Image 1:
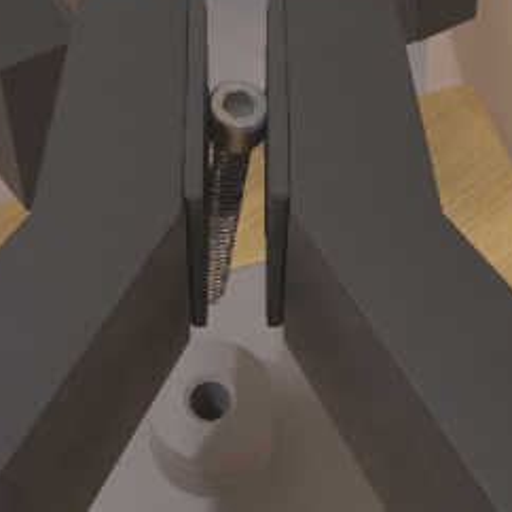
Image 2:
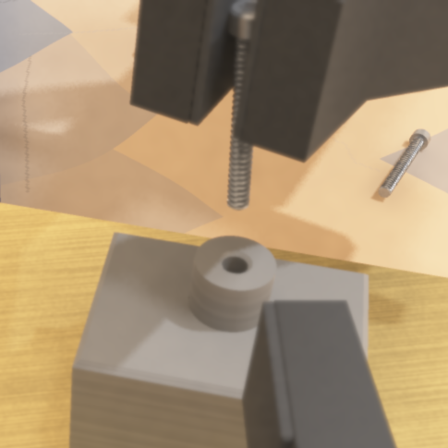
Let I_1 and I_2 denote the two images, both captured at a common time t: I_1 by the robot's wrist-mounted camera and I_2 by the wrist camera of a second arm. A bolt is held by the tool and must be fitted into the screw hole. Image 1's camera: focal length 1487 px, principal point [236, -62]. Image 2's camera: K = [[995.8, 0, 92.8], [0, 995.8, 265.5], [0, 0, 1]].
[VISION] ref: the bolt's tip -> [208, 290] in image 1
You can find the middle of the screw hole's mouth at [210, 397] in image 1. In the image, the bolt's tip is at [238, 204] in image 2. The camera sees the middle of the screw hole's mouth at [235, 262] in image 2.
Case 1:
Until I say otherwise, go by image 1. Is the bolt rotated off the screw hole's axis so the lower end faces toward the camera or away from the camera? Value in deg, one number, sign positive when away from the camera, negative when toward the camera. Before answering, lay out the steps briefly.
Lower end at [208, 290]
20 mm back along its center line: [229, 162]
If it were straight, that would be at [205, 160]
The difference has a component of 1.4 px toward the camera
At about 11.1 px/mm, that's 1.4 / 11.1 = 0.1 mm
Its top leans asin(0.1 / 20) = 0° that way
So: 0

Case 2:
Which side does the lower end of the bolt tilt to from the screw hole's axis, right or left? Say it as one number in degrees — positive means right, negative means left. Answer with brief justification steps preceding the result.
Lower end at [208, 290]
20 mm back along its center line: [229, 162]
If it were straight, that would be at [205, 160]
The difference has a component of 24.6 px right
At about 13.1 px/mm, that's 24.6 / 13.1 = 1.9 mm
Its top leans asin(1.9 / 20) = 5° that way, so its lower end points left
So: -5

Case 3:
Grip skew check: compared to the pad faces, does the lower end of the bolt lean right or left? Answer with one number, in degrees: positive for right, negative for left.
-5

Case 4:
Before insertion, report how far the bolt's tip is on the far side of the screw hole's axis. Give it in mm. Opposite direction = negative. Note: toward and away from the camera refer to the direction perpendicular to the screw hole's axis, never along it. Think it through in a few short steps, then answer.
Image 1: lower end at [208, 290], screw hole at [210, 397]
Image 2: lower end at [238, 204], screw hole at [235, 262]
Let g be the gap along the axis, d the offset away from image 1's camera, and s the offset to the right in image 1
s ≈ 0.1 mm
In image 1 it looks 8.8 mm out along the axis: 0.42 g + 0.91 d = 8.8
In image 2 it looks 7.5 mm out along the axis: 0.75 g - 0.64 d + 0.16 s = 7.5
Solving: g = 13.1 mm, d = 3.6 mm
So: 3.6
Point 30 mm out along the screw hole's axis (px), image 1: [205, 224]
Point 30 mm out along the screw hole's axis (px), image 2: [268, 79]
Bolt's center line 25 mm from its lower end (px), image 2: [249, 28]
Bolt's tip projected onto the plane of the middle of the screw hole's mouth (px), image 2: [225, 277]
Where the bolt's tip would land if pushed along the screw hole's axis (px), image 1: [210, 359]

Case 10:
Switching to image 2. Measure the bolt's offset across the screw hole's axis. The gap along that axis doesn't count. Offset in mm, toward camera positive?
3.6 mm

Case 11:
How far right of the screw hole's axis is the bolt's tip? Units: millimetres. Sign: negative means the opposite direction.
-1.0
